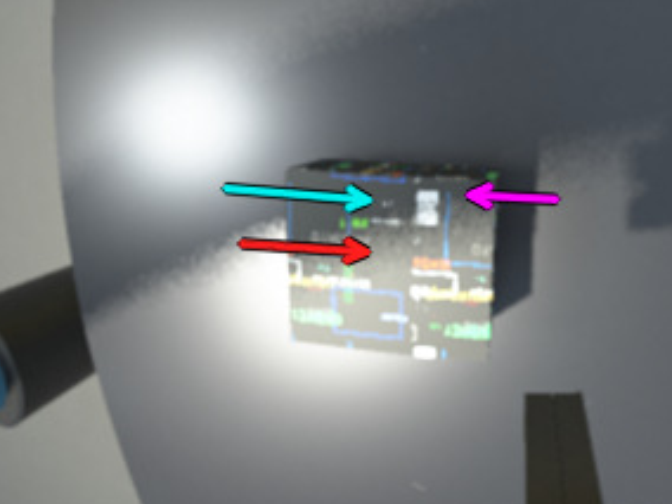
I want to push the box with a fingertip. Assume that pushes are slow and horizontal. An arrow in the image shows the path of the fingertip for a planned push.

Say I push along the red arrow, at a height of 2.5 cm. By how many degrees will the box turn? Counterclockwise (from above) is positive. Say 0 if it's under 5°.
0
